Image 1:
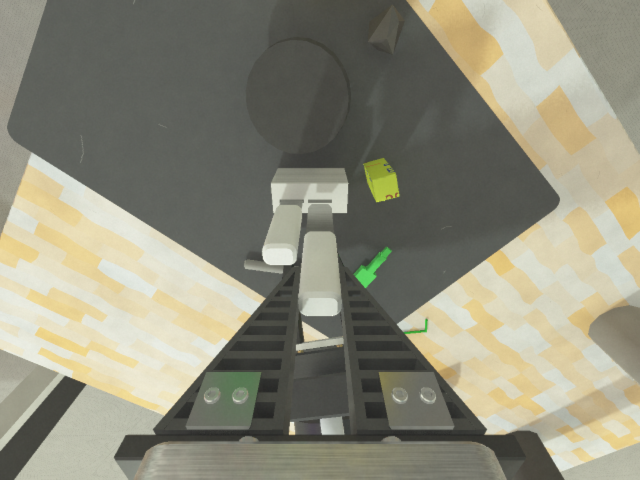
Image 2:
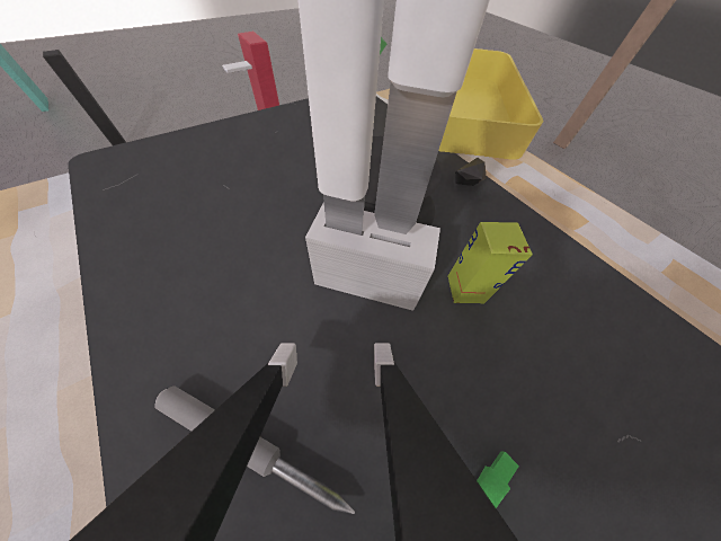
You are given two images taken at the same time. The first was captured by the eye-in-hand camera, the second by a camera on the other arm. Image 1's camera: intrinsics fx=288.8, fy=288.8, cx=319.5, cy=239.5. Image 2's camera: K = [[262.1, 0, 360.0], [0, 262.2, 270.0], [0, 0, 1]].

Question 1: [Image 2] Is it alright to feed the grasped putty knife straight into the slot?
Yes. It's lined up and straight, so slide it straight in.
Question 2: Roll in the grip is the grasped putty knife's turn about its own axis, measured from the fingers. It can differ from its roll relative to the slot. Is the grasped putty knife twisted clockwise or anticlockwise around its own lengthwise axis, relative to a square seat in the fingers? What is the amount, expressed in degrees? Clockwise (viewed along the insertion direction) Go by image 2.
0°
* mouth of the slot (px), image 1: (319, 201)
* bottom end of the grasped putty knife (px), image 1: (319, 204)
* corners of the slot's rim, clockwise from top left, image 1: (307, 199), (332, 199), (332, 202), (307, 202)
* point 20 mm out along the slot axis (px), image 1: (319, 211)
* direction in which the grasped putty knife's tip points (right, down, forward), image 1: [0.00, -0.49, 0.87]
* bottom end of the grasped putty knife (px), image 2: (392, 230)
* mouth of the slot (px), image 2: (390, 240)
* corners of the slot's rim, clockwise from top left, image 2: (370, 233), (411, 242), (410, 247), (369, 237)
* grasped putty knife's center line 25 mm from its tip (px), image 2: (401, 185)
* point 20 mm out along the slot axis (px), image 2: (397, 208)
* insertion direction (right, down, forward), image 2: [-0.04, 0.55, 0.83]
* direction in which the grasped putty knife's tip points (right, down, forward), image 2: [-0.04, 0.55, 0.83]
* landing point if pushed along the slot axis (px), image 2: (390, 240)
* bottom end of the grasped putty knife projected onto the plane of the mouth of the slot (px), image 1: (319, 201)
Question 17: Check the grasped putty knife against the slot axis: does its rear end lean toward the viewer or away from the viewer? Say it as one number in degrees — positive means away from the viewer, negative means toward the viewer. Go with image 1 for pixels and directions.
0
